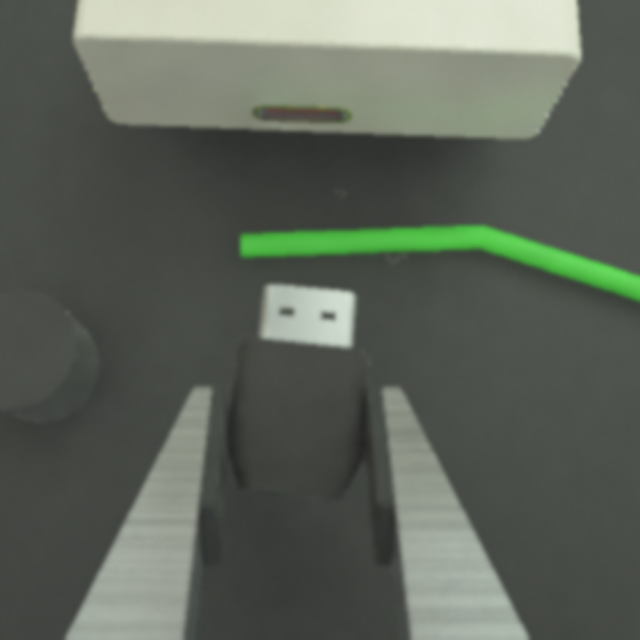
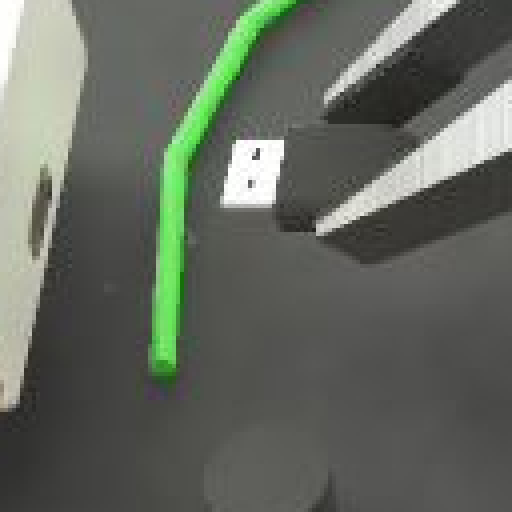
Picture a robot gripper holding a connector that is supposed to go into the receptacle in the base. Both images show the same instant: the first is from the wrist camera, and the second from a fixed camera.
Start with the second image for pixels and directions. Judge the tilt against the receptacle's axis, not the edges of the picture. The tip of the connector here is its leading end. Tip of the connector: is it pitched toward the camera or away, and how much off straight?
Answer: Away, 4°

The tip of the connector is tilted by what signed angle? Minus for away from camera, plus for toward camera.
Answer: -4°

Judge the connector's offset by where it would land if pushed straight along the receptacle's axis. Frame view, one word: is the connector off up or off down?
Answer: up

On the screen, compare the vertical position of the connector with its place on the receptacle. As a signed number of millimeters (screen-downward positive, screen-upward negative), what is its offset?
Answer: -4 mm

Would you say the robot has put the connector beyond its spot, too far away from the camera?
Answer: No

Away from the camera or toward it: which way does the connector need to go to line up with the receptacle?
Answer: away
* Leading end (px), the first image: (310, 291)
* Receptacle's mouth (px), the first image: (301, 114)
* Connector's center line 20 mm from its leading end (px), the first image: (297, 422)
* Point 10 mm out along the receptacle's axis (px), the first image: (299, 168)
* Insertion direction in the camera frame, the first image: [0.04, -0.91, 0.41]
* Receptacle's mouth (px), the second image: (40, 211)
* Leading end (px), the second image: (231, 178)
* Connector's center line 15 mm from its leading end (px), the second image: (321, 176)
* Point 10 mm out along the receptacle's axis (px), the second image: (100, 209)
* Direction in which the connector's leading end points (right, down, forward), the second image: [-1.00, 0.02, 0.07]
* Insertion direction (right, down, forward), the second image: [-1.00, 0.03, -0.01]
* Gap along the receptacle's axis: 32 mm
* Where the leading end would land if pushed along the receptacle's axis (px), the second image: (36, 184)
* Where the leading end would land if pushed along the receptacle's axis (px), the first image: (316, 105)

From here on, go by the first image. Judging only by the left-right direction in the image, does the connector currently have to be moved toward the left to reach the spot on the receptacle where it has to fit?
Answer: Yes

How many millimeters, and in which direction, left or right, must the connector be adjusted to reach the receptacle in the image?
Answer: 3 mm, left
